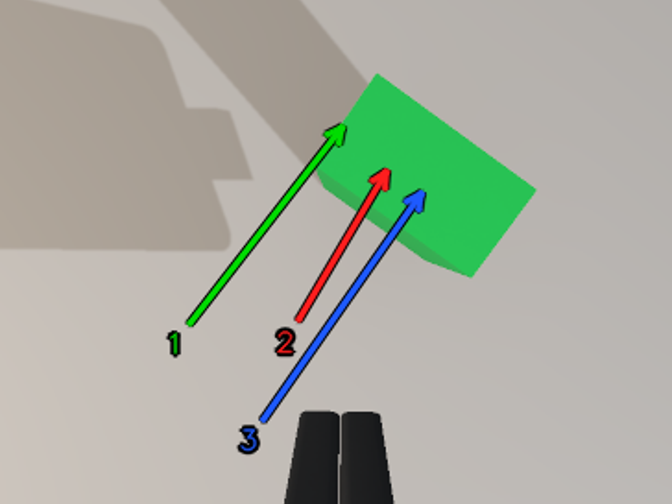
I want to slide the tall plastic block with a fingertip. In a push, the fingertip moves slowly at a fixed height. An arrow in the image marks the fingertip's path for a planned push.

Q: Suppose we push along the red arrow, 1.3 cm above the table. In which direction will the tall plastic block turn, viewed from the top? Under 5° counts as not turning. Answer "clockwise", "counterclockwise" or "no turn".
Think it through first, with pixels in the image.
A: The push goes from (298, 319) to (386, 171).
In the image, it goes mostly up.
The center of mass is at (406, 188). Projected to the push's height, it's at (399, 193).
The push's line passes left of the center of mass.
Pushing up, left of the center of mass, turns it clockwise.
Answer: clockwise
